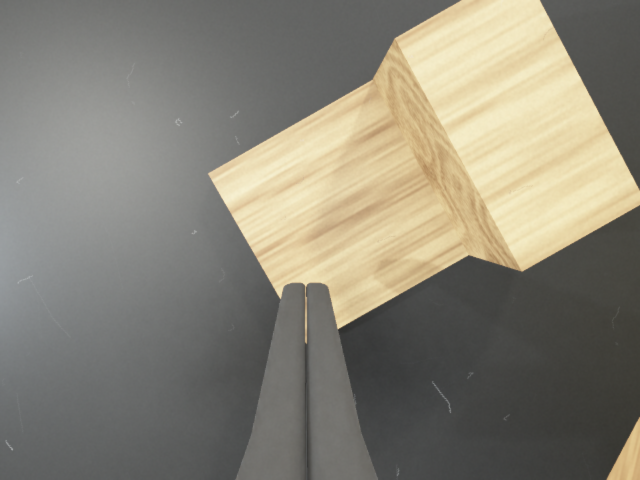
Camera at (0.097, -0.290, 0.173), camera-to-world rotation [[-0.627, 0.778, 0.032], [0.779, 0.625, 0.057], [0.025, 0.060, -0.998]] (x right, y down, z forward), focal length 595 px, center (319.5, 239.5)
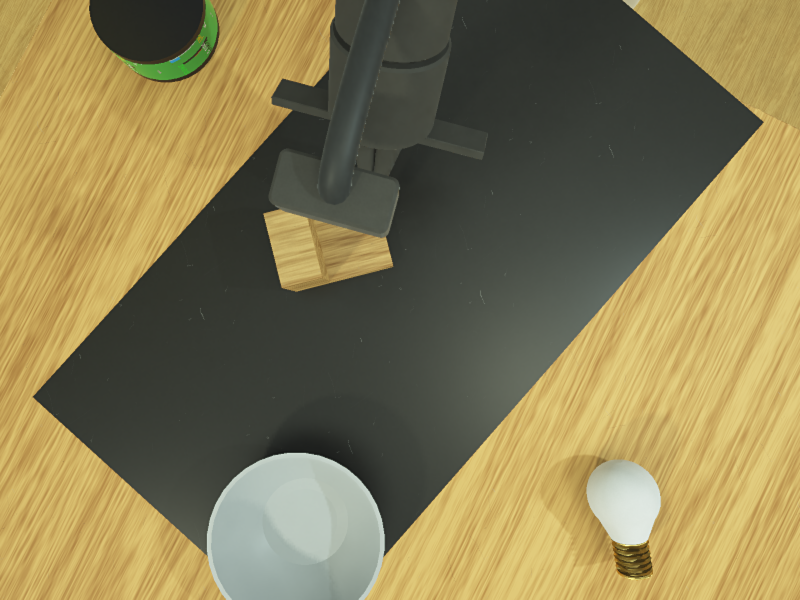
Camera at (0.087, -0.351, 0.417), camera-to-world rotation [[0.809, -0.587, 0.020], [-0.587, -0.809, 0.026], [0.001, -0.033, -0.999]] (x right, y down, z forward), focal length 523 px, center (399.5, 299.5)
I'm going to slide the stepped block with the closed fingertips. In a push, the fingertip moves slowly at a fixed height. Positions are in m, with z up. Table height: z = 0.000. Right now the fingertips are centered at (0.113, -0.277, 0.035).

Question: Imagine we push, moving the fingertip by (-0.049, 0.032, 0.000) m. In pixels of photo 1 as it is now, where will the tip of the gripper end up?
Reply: (543, 213)

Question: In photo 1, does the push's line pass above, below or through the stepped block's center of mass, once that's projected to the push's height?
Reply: Below it

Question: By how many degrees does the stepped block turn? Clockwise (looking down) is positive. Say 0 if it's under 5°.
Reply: -27
